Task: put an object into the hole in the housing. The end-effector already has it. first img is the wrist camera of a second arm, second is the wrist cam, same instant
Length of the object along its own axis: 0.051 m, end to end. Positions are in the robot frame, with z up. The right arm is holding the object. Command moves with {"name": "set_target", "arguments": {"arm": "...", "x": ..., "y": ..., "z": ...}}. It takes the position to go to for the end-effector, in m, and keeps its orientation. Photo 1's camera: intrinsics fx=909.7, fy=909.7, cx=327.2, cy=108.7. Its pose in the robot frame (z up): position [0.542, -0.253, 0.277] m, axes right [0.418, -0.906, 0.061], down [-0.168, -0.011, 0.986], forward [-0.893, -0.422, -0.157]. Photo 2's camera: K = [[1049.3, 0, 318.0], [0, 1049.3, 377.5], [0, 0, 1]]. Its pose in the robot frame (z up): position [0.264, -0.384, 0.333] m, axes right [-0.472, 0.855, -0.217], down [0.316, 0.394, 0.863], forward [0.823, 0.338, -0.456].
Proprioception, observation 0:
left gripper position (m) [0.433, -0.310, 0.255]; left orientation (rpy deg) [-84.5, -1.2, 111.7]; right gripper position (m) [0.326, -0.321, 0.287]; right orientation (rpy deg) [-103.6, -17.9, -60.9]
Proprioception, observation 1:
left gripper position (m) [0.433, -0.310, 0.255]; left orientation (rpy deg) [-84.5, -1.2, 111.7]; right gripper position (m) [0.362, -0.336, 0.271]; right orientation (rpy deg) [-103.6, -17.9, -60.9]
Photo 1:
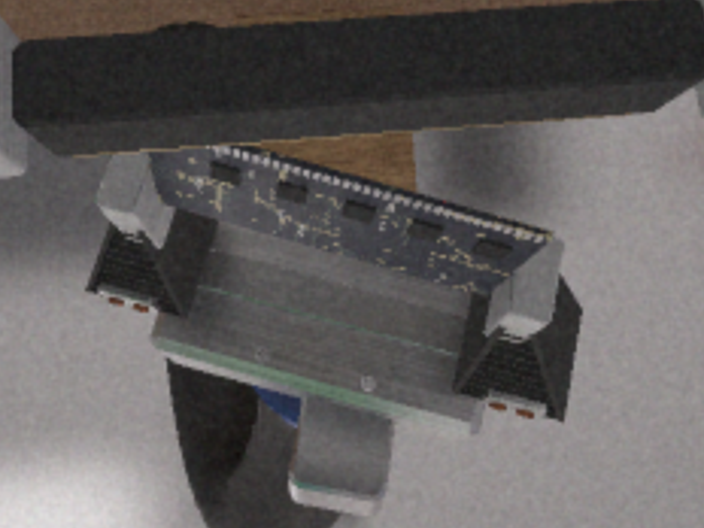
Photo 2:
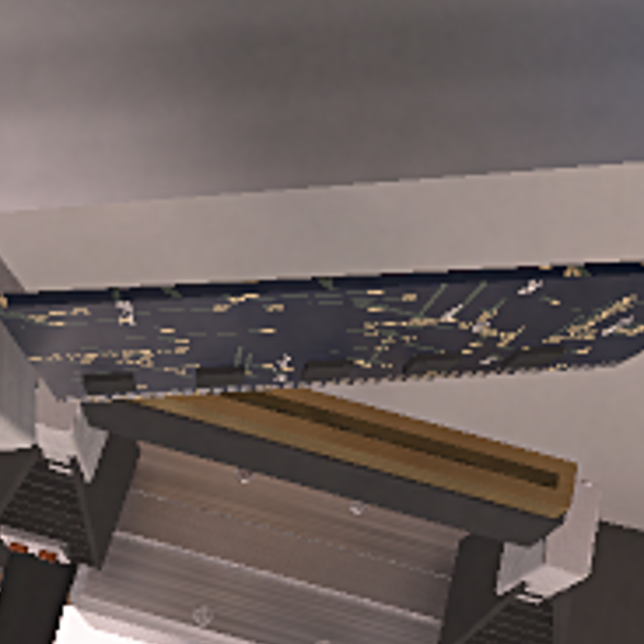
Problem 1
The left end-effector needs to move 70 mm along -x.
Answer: {"name": "set_target", "arguments": {"arm": "left", "x": 0.363, "y": -0.310, "z": 0.255}}
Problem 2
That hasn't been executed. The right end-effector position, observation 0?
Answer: [0.326, -0.321, 0.287]
